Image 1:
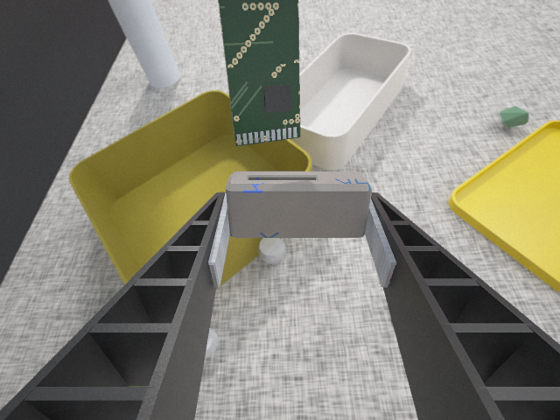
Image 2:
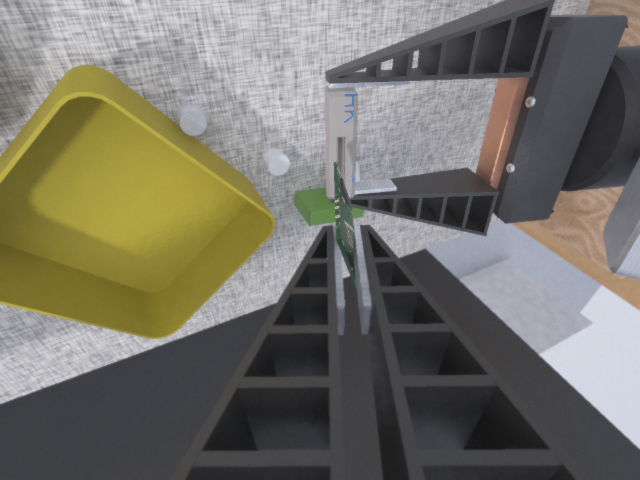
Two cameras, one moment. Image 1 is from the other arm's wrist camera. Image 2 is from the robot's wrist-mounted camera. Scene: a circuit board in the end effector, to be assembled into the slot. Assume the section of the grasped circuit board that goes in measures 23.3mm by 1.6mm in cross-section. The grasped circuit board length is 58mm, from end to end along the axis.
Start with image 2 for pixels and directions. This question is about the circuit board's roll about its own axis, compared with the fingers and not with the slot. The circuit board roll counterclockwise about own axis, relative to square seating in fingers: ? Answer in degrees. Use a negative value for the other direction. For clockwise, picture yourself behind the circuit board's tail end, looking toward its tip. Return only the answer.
17.7
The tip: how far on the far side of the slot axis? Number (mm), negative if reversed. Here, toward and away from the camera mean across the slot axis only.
5
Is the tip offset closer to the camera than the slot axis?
No
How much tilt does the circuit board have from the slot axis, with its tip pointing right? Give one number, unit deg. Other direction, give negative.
1.0
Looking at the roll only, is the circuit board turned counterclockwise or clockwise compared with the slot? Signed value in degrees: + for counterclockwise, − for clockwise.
17.6
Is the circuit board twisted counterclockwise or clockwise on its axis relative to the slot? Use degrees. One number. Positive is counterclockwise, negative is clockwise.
17.6
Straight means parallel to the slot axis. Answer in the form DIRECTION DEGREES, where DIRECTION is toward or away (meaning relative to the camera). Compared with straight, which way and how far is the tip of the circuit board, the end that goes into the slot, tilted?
toward 2.6
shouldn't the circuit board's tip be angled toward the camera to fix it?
no
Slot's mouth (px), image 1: [282, 177]
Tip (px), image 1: [268, 141]
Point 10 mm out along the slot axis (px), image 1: [282, 151]
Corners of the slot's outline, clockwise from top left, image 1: [248, 175], [315, 175], [316, 179], [247, 179]
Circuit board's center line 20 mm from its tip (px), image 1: [264, 79]
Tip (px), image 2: [342, 183]
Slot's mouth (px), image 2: [341, 163]
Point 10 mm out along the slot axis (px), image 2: [342, 171]
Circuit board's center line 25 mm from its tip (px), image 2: [345, 212]
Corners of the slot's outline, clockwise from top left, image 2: [337, 137], [345, 137], [344, 186], [337, 186]
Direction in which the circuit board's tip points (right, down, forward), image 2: [0.02, -0.60, 0.80]
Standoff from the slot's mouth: 14 mm
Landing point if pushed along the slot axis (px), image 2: [341, 172]
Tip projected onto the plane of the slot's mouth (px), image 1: [269, 177]
